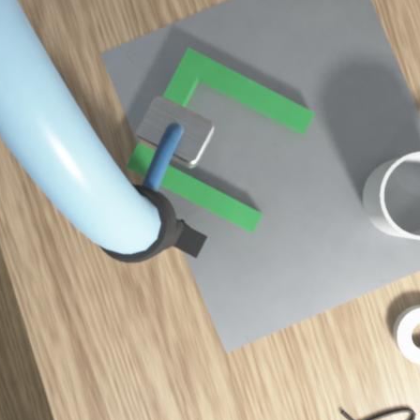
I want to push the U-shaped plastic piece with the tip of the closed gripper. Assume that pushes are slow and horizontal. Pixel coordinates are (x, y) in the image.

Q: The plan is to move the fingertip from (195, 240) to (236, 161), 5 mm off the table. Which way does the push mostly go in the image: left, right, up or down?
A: up

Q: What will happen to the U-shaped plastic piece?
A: It slides, and turns counterclockwise by about 20° (seen from above).
